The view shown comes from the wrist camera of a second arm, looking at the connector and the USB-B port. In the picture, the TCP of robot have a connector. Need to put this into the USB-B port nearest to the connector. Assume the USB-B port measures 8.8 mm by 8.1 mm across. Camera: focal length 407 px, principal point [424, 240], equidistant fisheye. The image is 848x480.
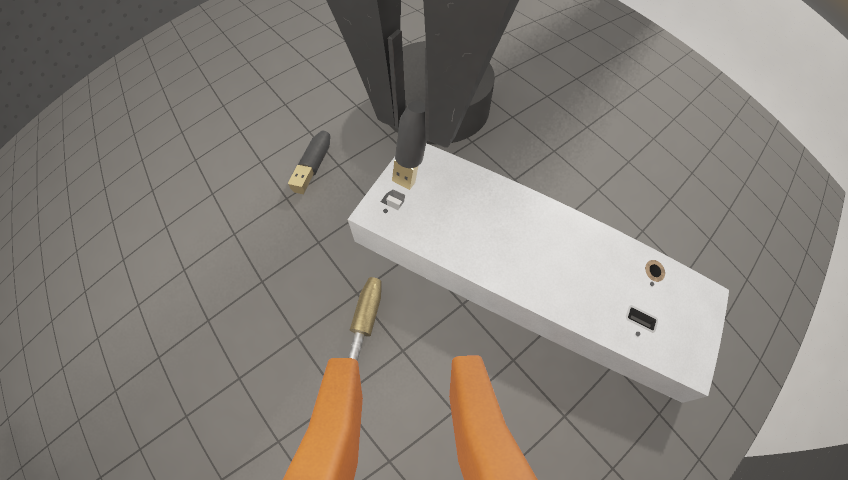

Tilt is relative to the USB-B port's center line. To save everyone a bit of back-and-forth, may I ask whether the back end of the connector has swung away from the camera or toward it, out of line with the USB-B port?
Away
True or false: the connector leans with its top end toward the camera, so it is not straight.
False
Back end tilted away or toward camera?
away
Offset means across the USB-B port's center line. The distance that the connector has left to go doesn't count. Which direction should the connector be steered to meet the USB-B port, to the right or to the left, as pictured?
It should be steered to the left.
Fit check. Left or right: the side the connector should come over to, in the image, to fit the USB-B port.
Left
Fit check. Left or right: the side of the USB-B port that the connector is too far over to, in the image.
Right
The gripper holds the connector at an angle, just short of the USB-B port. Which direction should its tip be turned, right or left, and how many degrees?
Right, 9 degrees
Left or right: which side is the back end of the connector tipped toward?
Right
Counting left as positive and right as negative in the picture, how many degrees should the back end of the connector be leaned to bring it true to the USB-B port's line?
9°
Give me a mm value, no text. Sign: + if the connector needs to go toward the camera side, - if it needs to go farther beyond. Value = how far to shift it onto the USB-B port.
-0.8
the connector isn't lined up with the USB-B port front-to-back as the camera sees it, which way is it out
forward, toward the camera
